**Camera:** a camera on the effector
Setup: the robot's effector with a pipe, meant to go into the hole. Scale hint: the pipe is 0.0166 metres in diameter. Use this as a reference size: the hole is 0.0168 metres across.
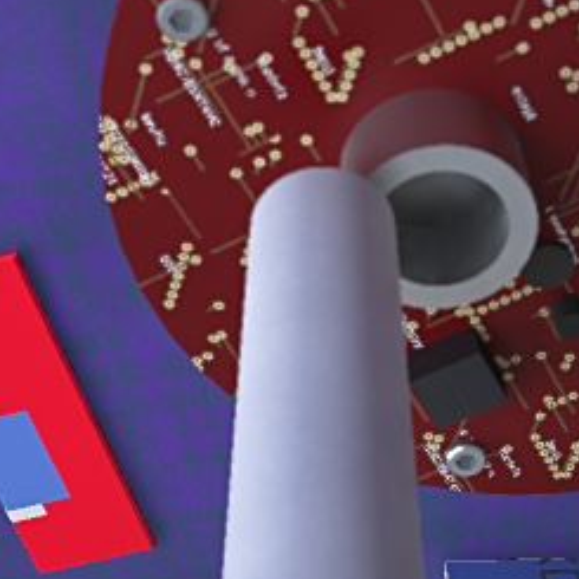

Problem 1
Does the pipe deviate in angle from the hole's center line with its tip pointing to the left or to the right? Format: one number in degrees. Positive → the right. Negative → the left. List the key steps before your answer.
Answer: Tip at (323, 229)
50 mm back along its center line: (323, 549)
If it were straight, that would be at (334, 552)
The difference has a component of 9.6 px to the left
At about 11.78 px/mm, that's 9.6 / 11.78 = 0.8 mm
Its rear end leans asin(0.8 / 50) = 1° that way, so its tip points to the right
=> 1

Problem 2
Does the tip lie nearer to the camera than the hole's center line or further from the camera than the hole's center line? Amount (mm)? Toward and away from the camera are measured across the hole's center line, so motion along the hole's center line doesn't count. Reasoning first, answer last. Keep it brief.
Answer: Tip at (323, 229), hole at (440, 230)
Gap along the axis ≈ 6.3 mm
Pushed straight in, it lands at (322, 200)
Its miss has a component of 41.2 px nearer to the camera
Scale that way ≈ 6.98 px/mm
Offset = 41.2 / 6.98 = 5.9 mm
=> Nearer, 5.9 mm

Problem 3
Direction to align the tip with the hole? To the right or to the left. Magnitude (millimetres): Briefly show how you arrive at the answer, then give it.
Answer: Tip at (323, 229), hole at (440, 230)
Gap along the axis ≈ 6.3 mm
Pushed straight in, it lands at (322, 200)
Its miss has a component of 114.9 px to the left
Scale that way ≈ 8.31 px/mm
Offset = 114.9 / 8.31 = 13.8 mm
=> Right, 13.8 mm

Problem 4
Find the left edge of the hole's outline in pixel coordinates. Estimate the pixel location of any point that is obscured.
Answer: (372, 236)

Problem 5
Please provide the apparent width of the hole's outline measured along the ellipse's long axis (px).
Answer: 138 px

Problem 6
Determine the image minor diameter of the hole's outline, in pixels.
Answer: 114 px

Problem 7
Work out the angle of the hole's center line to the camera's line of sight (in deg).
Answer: 34 deg

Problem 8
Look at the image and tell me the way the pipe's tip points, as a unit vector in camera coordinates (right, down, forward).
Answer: [-0.04, -0.51, 0.86]

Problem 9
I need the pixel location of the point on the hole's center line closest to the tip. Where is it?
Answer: (445, 259)
